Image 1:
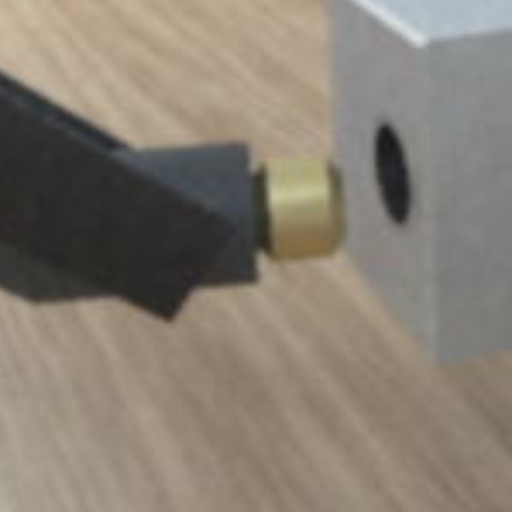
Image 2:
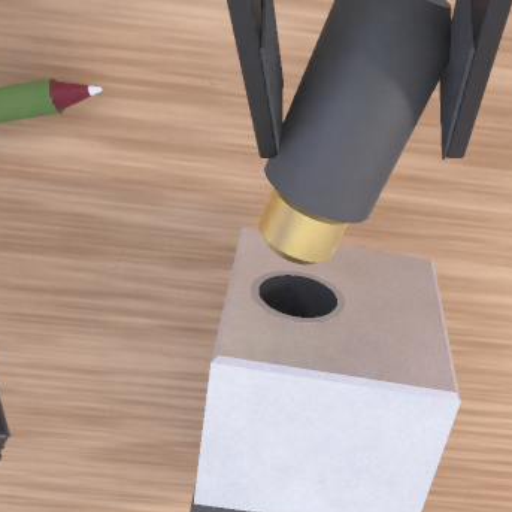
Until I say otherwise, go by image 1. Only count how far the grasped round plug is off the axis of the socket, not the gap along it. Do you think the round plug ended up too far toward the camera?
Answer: Yes

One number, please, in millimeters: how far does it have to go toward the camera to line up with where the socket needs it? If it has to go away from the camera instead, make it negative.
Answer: -2 mm

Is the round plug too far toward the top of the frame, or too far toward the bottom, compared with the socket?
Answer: Too far toward the bottom

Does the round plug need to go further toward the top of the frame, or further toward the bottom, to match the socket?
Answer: Further toward the top

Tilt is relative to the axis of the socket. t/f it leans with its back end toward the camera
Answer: false

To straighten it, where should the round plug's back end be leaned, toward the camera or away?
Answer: It should be leaned toward the camera.

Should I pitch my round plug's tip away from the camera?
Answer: Yes.

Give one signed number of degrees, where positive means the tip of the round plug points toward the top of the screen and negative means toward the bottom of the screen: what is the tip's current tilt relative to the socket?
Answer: -5
